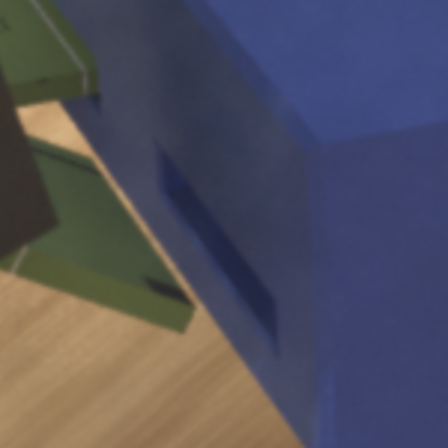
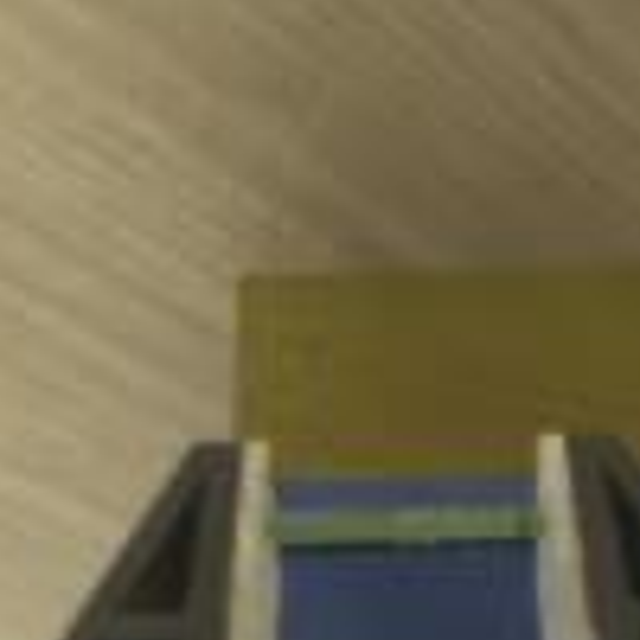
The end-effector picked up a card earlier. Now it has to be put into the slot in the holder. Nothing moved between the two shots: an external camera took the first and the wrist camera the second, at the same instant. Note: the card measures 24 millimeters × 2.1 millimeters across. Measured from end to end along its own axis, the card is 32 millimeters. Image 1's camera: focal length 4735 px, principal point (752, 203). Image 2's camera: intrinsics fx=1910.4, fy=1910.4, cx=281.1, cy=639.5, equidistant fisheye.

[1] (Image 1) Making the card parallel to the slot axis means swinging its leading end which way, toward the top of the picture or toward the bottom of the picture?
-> Up
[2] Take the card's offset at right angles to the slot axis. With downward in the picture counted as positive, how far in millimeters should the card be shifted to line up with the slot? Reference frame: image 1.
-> +1.2 mm
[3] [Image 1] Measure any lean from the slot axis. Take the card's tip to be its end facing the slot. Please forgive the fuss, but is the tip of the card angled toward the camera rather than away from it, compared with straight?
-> No
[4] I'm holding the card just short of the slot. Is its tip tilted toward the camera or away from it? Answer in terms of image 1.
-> Away from the camera.
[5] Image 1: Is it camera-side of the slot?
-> Yes.
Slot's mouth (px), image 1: (214, 246)
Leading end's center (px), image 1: (138, 244)
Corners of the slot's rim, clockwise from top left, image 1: (156, 143), (274, 303), (277, 354), (159, 192)
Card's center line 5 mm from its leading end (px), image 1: (75, 221)
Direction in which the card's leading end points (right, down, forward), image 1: [0.78, 0.31, 0.55]
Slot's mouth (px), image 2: (409, 532)
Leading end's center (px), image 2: (404, 518)
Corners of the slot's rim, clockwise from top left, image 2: (285, 519), (531, 512), (534, 545), (285, 551)
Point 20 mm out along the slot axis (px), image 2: (406, 426)
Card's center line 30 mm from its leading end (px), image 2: (406, 527)
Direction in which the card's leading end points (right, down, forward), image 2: [0.06, -0.09, 0.99]
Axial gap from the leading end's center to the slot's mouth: 5.6 mm
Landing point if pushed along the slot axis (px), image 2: (405, 545)
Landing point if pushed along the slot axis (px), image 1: (215, 228)
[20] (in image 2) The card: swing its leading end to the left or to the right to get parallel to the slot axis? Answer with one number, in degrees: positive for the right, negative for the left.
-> 0
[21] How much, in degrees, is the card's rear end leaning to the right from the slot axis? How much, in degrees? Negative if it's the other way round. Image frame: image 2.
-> 0
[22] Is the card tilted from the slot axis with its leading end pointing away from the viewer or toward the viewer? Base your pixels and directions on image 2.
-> Away
